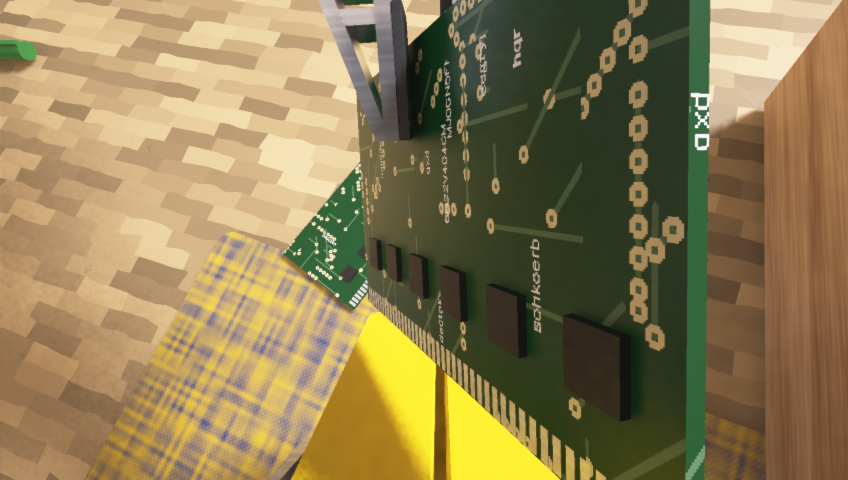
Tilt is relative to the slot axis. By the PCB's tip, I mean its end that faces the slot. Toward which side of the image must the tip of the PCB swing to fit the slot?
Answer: Left
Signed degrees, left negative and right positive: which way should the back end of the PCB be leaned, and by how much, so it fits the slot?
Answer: +3°
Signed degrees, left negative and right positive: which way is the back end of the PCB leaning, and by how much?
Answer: -3°
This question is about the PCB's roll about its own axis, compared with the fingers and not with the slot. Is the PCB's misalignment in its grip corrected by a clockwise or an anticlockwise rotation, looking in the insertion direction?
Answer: Clockwise
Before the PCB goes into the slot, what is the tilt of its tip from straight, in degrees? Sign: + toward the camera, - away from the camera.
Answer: +2°
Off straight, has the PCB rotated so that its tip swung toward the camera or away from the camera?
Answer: Toward the camera
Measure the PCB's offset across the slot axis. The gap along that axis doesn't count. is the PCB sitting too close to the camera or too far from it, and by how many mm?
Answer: too close to the camera, 7 mm
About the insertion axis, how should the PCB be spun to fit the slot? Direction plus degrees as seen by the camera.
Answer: CW 21°
